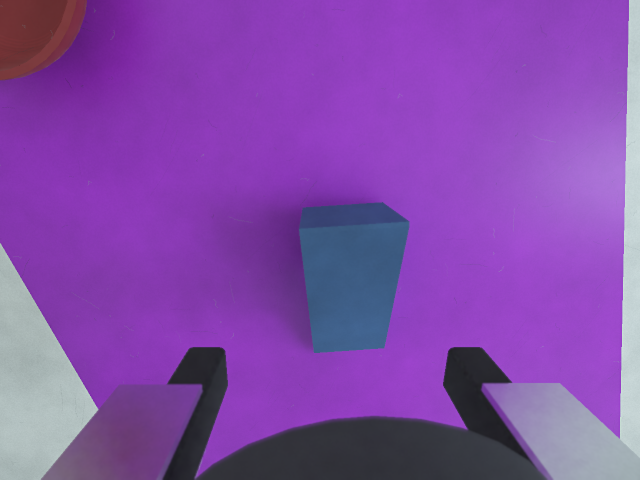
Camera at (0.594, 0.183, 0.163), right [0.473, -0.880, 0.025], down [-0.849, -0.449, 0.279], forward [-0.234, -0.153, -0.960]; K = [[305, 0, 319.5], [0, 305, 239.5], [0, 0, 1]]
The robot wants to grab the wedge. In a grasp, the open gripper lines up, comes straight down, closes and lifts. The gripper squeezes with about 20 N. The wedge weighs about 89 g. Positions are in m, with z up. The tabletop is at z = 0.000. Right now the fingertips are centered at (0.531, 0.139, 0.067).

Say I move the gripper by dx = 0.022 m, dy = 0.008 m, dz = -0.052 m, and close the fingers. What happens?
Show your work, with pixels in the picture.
Open fingertips: (257, 257) and (412, 258)
Their height above the table: 0.015 m
Way in: clear.
The fingers overlap it by 0.026 m from their tips.
Width at the pads: 0.044 m
Once gripped, the pads press on it about 5° from head-on.
Weight: about 89 g
Center of mass: (348, 270), 0.007 m horizontally from the middle of where it's gripped
The pads can hold that.
Answer: It's held firmly, and lifts cleanly.

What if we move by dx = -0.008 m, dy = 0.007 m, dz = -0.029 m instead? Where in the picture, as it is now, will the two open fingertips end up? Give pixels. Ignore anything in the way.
(223, 329) and (395, 329)

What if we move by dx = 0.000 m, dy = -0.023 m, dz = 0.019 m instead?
(279, 433) and (525, 431)

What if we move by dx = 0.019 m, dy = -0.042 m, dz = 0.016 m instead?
(357, 403) and (598, 402)

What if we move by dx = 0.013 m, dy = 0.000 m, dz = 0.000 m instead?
(242, 338) and (463, 338)

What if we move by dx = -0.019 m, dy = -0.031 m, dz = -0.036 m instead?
(288, 368) and (442, 368)

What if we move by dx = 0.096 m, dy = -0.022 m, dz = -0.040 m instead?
(389, 153) and (571, 156)
